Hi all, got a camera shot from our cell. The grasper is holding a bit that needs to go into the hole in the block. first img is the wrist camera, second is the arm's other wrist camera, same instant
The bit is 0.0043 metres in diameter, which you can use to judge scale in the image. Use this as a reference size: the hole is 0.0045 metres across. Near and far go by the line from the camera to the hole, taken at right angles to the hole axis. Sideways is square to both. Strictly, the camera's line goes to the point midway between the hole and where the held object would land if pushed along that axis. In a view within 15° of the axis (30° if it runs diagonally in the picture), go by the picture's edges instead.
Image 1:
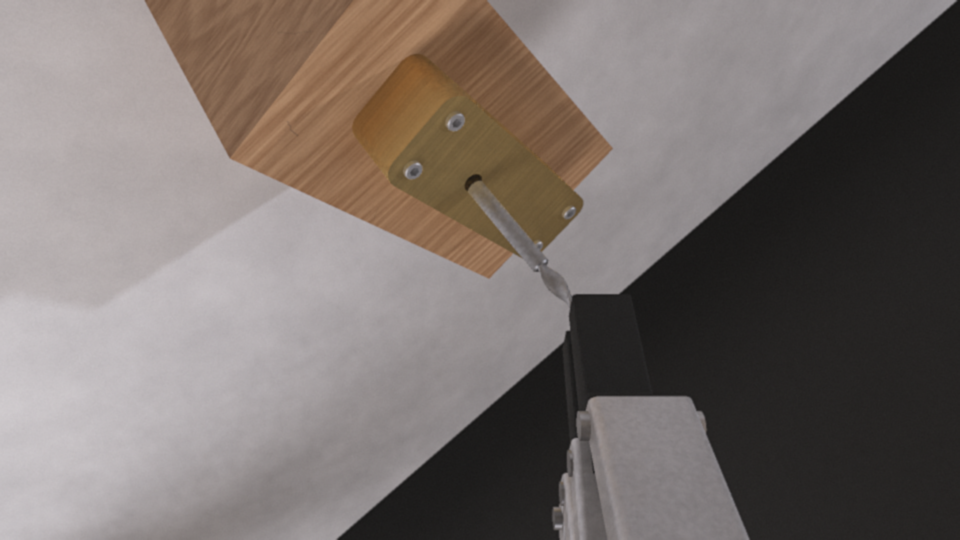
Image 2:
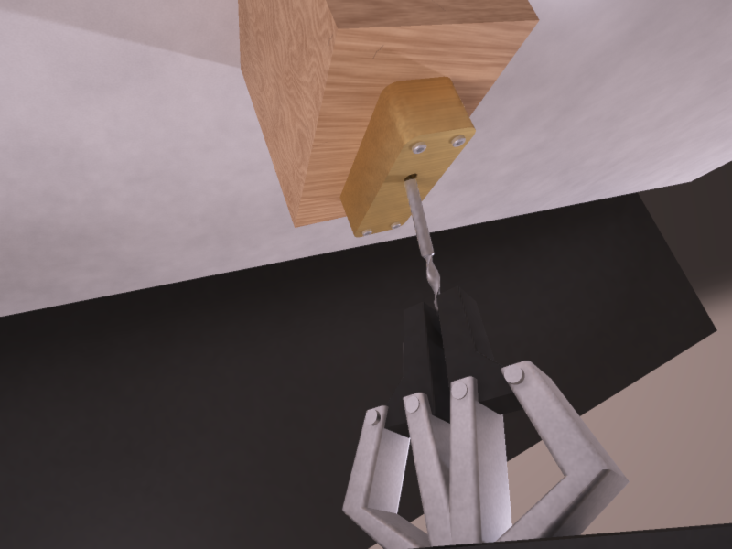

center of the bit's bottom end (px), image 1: [474, 186]
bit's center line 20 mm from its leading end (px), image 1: [524, 245]
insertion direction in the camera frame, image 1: [-0.53, -0.66, 0.54]
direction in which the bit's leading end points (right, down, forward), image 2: [-0.23, -0.97, 0.06]
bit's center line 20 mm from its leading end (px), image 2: [423, 236]
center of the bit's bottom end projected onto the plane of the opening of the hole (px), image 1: [473, 184]
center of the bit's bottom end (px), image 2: [409, 180]
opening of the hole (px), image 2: [410, 177]
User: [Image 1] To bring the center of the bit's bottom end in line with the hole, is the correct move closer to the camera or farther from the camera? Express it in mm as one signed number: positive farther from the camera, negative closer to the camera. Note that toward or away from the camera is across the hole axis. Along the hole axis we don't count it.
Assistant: -1
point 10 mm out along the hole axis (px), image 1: [495, 207]
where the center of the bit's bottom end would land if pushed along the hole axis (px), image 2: [409, 178]
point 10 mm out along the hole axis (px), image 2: [421, 203]
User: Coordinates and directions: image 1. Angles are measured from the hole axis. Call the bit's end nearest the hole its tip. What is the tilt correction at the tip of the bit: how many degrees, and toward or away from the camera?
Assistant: 12° away from the camera
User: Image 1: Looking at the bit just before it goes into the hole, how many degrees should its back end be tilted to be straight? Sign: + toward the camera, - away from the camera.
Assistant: +12°
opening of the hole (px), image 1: [473, 182]
